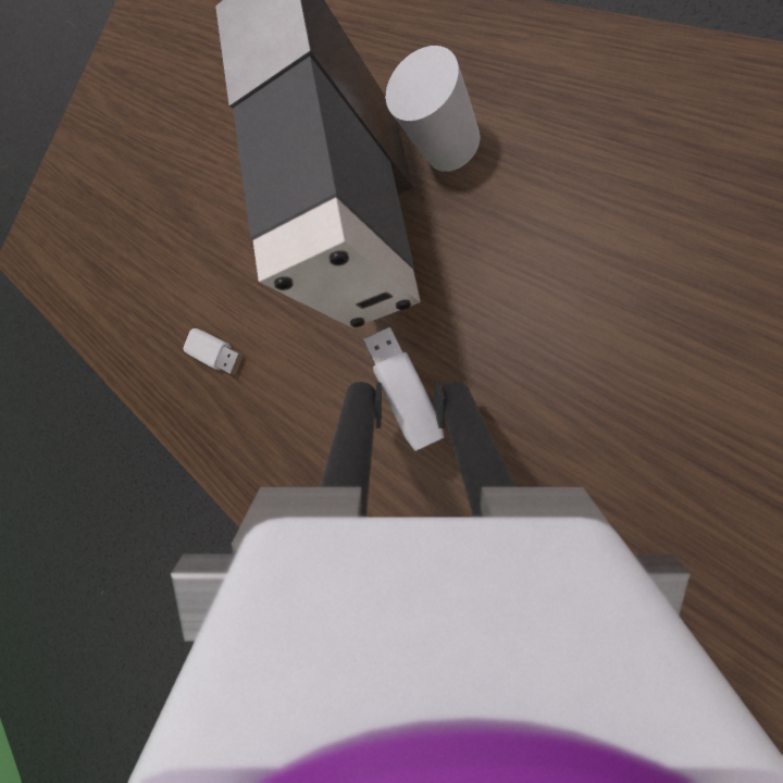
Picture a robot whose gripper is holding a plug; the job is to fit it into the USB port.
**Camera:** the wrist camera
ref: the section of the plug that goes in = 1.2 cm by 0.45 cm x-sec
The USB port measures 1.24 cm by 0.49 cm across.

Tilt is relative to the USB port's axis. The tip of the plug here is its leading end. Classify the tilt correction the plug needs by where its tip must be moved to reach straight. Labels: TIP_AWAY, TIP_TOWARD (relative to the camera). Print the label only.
TIP_AWAY
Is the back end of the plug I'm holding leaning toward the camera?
No.
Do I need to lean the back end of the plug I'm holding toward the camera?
Yes.
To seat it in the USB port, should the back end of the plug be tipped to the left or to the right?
left
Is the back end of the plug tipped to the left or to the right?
right
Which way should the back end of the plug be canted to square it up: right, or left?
It should be canted left.
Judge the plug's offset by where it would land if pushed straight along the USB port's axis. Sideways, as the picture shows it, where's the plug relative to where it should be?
Too far left
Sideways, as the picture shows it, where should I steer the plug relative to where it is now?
Further right
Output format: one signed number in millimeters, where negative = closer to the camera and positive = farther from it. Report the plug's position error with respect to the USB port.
12.0
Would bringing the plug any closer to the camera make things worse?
No
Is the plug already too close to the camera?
No
